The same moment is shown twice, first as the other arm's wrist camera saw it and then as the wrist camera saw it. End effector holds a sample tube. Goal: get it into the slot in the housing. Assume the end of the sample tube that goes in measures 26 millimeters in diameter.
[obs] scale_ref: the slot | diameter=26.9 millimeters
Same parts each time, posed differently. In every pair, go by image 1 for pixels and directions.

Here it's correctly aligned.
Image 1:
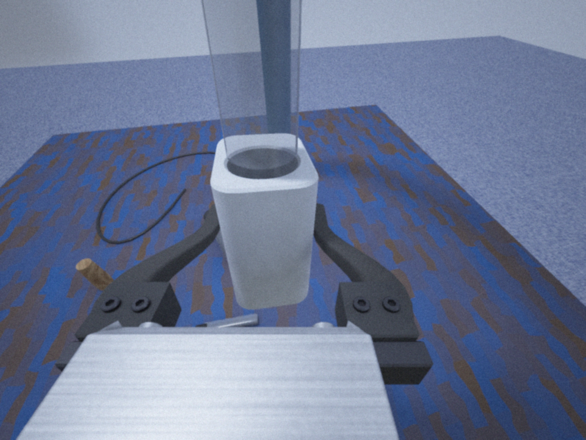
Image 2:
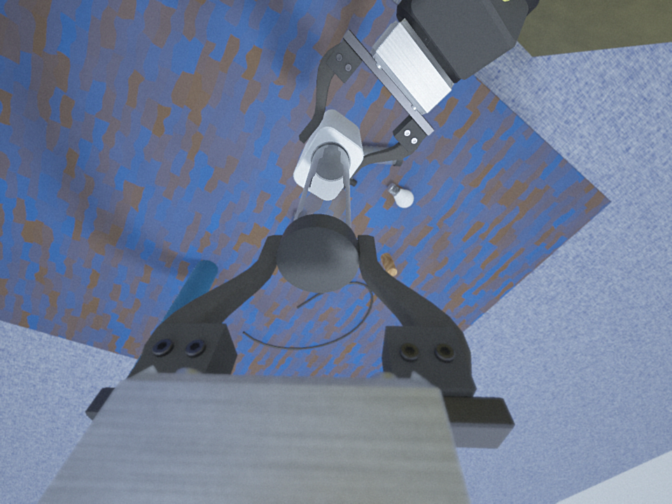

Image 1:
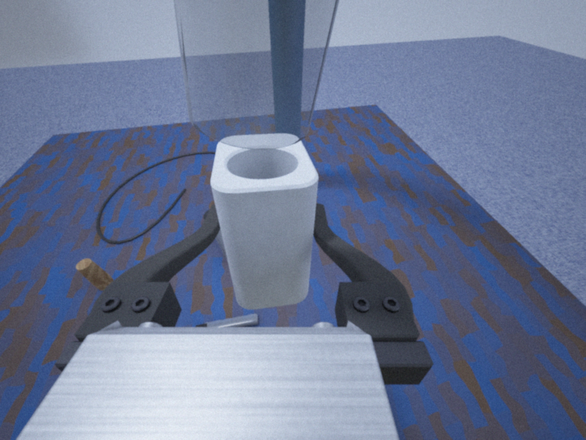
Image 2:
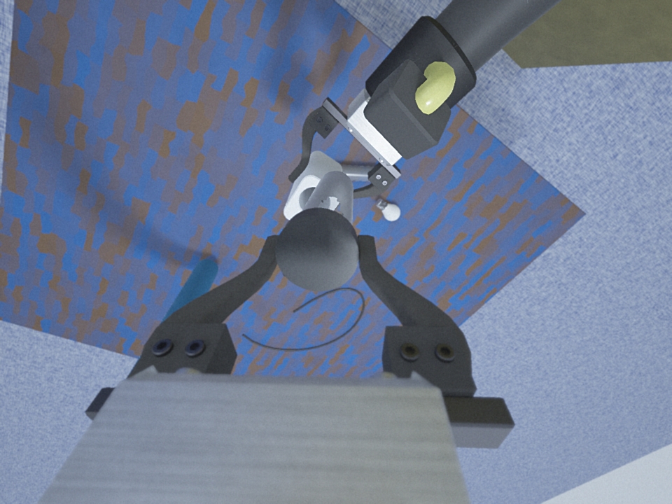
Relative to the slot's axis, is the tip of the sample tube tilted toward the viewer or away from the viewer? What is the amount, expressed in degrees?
Away, 8.0°
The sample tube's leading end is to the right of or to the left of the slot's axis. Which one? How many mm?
Left, 2.4 mm

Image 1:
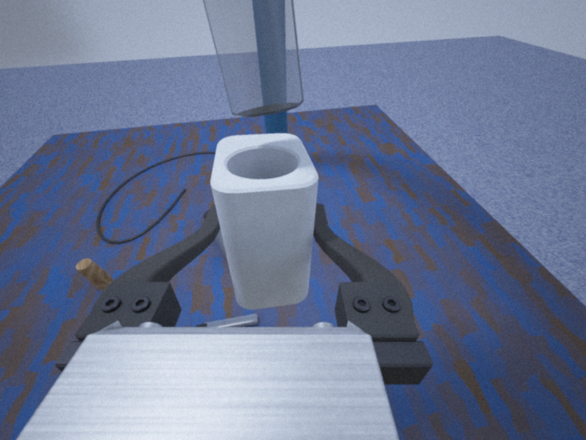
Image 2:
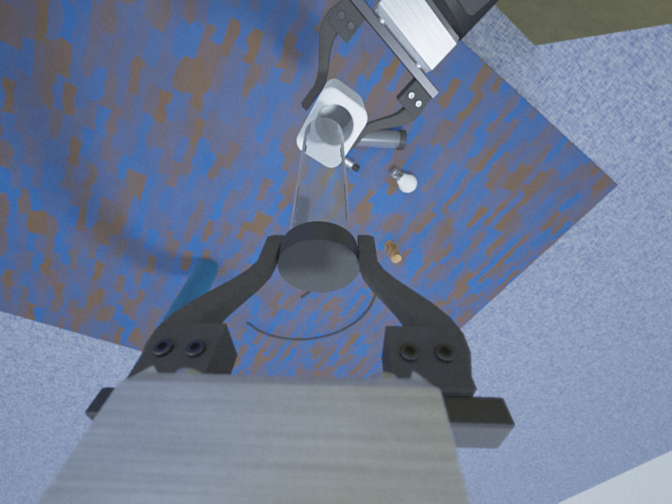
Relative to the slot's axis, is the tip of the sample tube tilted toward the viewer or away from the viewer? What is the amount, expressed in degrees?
Toward, 7.4°
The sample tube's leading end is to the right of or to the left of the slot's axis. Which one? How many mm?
Right, 3.0 mm
